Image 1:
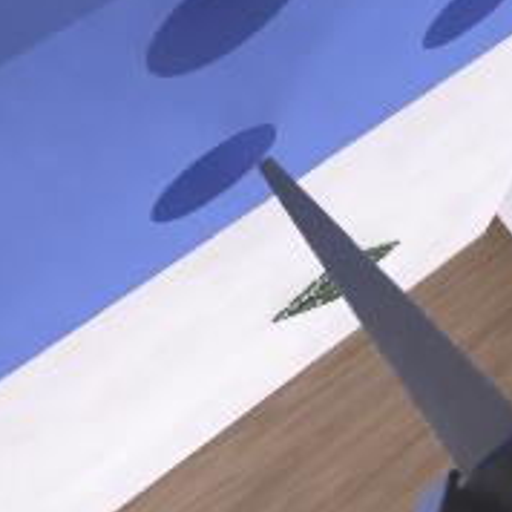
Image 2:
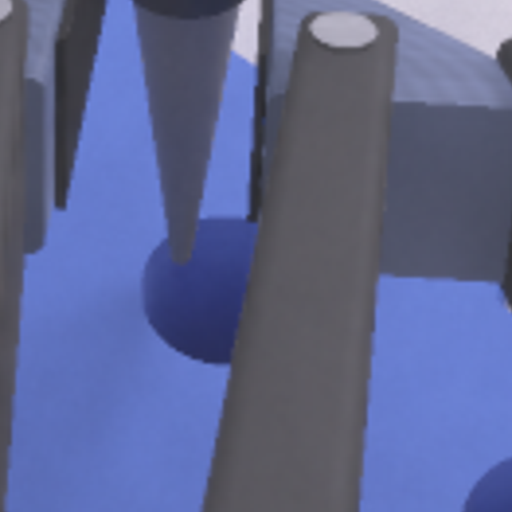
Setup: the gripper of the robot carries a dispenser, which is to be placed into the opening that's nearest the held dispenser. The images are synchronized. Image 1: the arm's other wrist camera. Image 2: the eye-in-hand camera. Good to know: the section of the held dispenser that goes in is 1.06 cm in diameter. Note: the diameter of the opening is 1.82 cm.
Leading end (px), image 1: (263, 161)
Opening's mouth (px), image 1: (214, 174)
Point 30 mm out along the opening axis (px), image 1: (375, 371)
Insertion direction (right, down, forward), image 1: [-0.63, -0.78, -0.01]
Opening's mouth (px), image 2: (226, 288)
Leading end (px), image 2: (180, 256)
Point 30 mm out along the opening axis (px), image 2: (236, 105)
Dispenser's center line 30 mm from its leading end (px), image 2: (185, 70)
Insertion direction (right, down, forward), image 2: [-0.04, 0.76, 0.65]
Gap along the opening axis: 2.3 mm
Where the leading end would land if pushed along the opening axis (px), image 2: (180, 269)
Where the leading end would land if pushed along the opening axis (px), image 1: (251, 146)
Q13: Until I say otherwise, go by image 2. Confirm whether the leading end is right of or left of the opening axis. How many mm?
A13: Left, 4.9 mm
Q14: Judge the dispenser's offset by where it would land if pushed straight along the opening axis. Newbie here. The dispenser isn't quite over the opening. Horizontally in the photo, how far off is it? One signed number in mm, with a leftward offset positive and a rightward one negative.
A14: +4.9 mm
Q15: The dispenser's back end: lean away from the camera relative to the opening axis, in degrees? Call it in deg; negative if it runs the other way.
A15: 0
